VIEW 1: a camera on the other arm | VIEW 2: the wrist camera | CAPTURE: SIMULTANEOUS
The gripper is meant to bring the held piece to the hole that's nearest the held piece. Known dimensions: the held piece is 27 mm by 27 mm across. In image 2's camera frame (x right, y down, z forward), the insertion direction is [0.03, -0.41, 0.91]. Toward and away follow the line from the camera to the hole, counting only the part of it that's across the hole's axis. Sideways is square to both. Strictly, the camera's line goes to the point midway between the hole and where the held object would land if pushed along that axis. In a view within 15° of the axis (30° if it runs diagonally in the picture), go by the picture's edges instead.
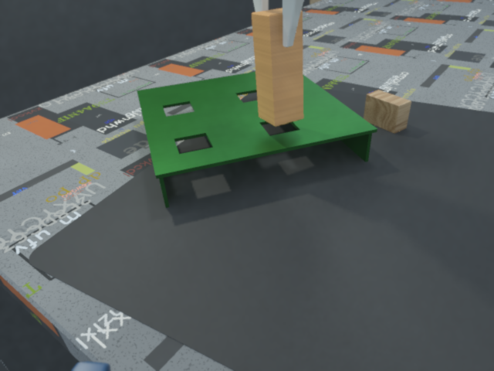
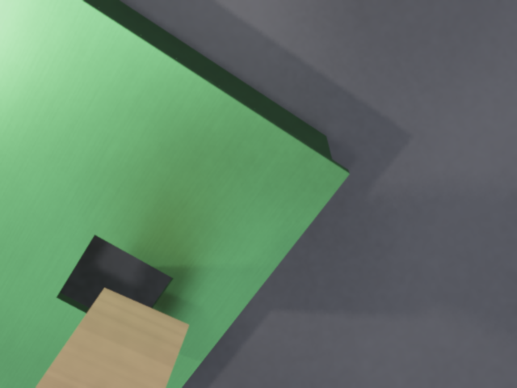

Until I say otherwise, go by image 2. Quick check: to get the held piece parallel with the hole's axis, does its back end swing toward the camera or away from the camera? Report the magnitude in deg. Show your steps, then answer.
If it were straight, the held piece would be seen about 40° from end-on
It's seen about 39° from end-on
Its back end leans 40 - 39 = 1° toward the camera, so its tip points away from the camera
Answer: away, 1°

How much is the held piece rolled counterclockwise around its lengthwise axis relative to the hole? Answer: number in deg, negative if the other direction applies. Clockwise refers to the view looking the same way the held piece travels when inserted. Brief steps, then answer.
Across its tip, its midline runs from x=94, y=322 to x=171, y=355
Matched to the hole, that would run from x=97, y=317 to x=168, y=360
So it's rolled about 9° counterclockwise
Answer: +9

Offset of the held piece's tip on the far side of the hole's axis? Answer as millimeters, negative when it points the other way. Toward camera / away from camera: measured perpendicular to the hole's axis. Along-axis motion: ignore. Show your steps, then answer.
Image 2: tip at x=133, y=338, hole at x=114, y=288
Image 1: tip at x=280, y=118, hole at x=279, y=126
Let g be the gap along the axis, d the offset away from image 2's camera, and s the offset to the right in image 2
s ≈ 11.3 mm
In image 2 it looks 11.6 mm out along the axis: 0.6 g + 0.8 d - 0.04 s = 11.6
In image 1 it looks 6.2 mm out along the axis: 0.9 g - 0.23 d - 0.38 s = 6.2
Solving: g = 13.0 mm, d = 5.3 mm
Answer: +5.3

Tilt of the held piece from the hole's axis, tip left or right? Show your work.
Tip at x=133, y=338
20 mm back along its center line: x=110, y=382
If it were straight, that would be at x=116, y=385
The difference has a component of 6.5 px left
At about 3.72 px/mm, that's 6.5 / 3.72 = 1.7 mm
Its back end leans asin(1.7 / 20) = 5° that way, so its tip points right
Answer: right
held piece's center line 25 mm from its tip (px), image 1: x=279, y=88
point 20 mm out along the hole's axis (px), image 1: x=279, y=104
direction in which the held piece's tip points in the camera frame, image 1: [0.08, 0.87, 0.49]
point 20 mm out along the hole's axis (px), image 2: x=95, y=327
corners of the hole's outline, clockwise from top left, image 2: x=94, y=234, x=173, y=278, x=131, y=337, x=56, y=297
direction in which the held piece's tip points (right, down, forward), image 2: [0.10, -0.36, 0.93]
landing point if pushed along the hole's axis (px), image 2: x=142, y=313
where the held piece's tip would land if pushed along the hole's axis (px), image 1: x=280, y=132

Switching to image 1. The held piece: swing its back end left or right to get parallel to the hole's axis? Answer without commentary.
right

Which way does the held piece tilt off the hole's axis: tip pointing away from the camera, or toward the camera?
toward

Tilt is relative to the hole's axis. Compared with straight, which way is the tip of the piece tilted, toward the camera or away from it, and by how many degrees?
Toward the camera, 5°
